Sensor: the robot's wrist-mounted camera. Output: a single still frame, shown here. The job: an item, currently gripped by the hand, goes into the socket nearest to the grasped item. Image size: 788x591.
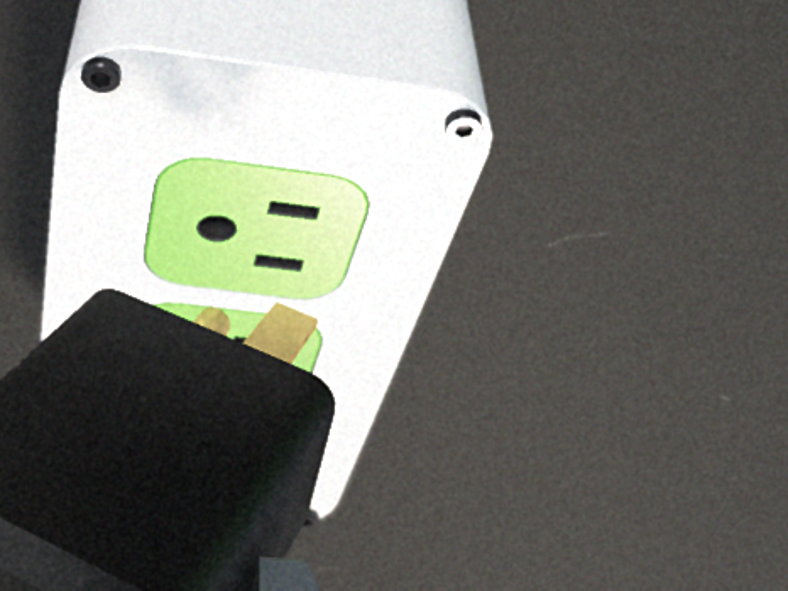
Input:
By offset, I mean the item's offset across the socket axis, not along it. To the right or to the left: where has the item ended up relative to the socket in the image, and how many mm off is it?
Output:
To the right, 0.6 mm
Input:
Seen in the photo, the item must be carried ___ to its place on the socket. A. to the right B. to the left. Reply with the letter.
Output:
B
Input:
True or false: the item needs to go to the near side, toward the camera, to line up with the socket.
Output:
False
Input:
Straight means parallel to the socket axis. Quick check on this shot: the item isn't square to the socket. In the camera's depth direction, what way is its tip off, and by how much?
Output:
Away from the camera, 20.2°
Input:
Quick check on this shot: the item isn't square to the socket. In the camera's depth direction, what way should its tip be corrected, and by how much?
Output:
Toward the camera, 20.2°
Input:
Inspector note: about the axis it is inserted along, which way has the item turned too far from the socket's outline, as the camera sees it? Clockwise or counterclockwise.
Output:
counterclockwise
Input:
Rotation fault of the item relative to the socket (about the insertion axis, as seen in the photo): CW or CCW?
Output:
CCW
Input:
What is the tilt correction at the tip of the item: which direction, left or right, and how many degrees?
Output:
Left, 22.9°
